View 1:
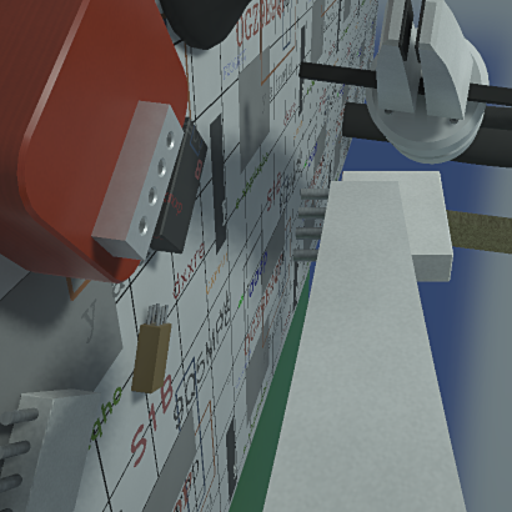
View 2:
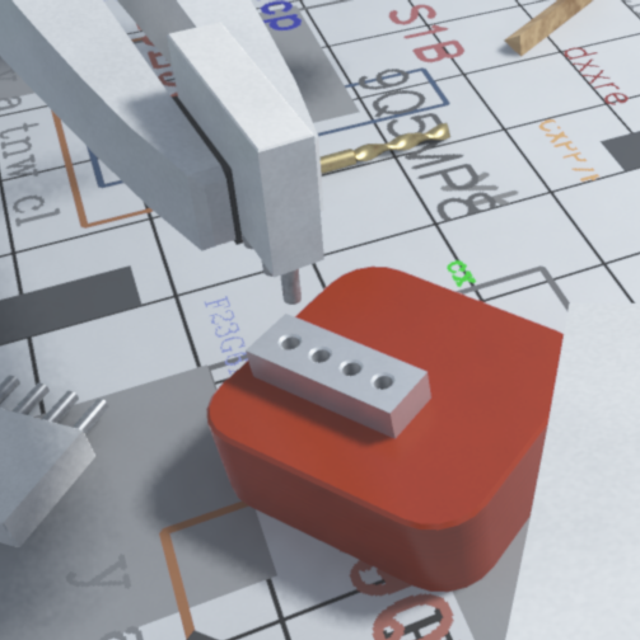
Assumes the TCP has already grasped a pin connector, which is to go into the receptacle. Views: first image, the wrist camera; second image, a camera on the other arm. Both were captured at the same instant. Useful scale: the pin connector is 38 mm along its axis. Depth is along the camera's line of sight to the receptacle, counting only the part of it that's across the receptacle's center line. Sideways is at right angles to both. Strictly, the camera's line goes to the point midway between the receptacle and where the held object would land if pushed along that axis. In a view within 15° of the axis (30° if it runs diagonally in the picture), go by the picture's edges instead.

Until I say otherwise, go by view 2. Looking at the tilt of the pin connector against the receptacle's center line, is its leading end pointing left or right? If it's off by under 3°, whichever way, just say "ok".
left
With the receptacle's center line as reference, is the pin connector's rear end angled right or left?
right
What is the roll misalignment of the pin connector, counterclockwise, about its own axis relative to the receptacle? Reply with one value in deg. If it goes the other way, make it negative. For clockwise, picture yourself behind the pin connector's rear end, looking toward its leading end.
-25
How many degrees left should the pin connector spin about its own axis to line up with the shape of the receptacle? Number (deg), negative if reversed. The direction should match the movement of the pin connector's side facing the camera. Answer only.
-25
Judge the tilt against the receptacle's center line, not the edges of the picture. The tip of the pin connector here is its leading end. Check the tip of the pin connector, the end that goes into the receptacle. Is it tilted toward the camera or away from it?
Away from it
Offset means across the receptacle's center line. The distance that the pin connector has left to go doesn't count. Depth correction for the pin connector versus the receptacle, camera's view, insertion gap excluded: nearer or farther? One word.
farther
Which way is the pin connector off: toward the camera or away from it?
Toward the camera, 4.6 mm.
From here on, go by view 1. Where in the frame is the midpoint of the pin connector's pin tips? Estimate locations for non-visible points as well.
(297, 222)
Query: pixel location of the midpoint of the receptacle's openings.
(157, 181)
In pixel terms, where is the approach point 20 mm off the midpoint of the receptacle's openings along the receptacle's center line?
(236, 191)
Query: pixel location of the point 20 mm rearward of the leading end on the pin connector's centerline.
(375, 222)
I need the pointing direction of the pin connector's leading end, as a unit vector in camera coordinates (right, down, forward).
[-1.00, 0.00, 0.00]
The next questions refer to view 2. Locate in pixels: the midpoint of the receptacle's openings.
(335, 361)
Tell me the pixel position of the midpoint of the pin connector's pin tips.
(262, 256)
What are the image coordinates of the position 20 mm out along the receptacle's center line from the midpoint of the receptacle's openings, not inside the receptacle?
(319, 290)
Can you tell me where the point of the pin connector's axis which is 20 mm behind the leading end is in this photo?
(250, 171)
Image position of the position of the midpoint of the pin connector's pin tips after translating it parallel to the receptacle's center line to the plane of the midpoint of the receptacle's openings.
(298, 386)
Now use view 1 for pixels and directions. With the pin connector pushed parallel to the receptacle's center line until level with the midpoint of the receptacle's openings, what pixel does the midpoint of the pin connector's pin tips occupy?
(166, 206)
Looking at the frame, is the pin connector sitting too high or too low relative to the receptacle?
Too low
